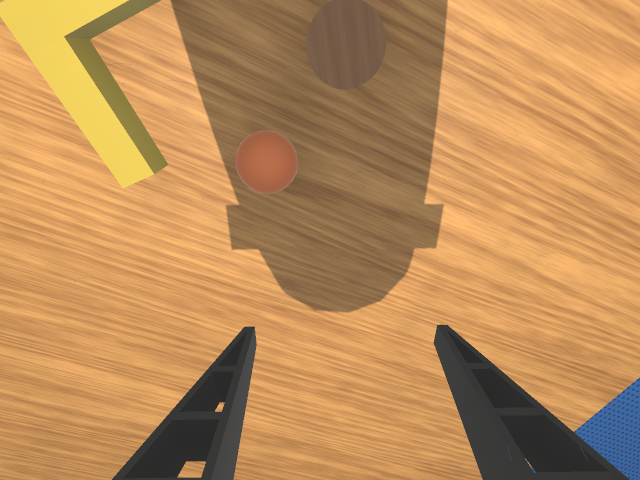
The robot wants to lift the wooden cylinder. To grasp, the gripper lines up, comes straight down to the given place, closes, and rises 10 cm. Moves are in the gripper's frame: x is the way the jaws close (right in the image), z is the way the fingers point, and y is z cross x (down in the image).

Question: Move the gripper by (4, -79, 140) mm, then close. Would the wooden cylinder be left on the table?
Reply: No.
